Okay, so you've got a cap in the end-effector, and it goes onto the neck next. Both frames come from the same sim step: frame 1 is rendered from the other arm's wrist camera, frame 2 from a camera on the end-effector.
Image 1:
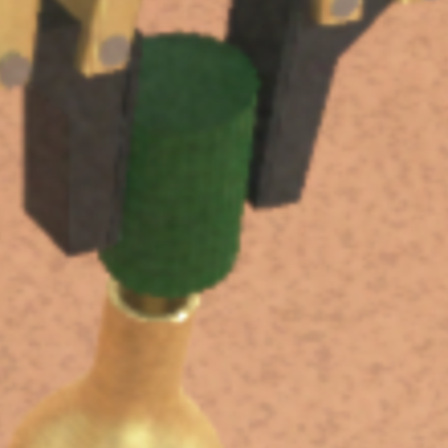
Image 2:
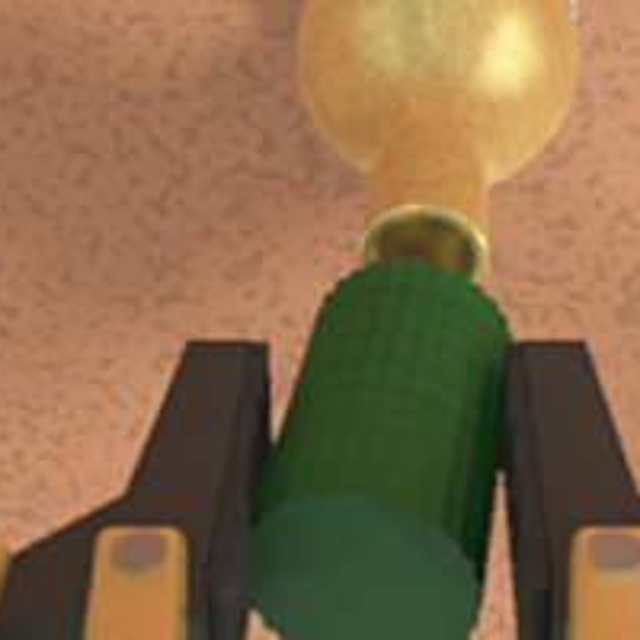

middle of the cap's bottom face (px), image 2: (414, 341)
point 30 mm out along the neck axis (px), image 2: (410, 463)
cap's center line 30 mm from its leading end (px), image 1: (179, 89)
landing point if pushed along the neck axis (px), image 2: (418, 277)

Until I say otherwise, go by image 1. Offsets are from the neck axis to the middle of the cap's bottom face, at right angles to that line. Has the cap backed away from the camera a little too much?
No

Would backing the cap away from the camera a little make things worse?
No
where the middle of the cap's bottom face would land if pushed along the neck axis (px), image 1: (157, 299)
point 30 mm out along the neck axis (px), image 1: (182, 134)
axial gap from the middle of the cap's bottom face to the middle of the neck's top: 10.6 mm
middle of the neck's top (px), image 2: (423, 259)
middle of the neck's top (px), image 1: (153, 288)
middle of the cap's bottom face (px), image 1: (167, 248)

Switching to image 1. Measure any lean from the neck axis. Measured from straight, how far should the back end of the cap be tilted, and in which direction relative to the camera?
3.1°, away from the camera
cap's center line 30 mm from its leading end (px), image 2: (362, 571)

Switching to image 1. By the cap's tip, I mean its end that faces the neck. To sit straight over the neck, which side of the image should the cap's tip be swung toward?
Left

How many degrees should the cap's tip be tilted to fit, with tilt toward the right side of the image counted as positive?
-5.2°
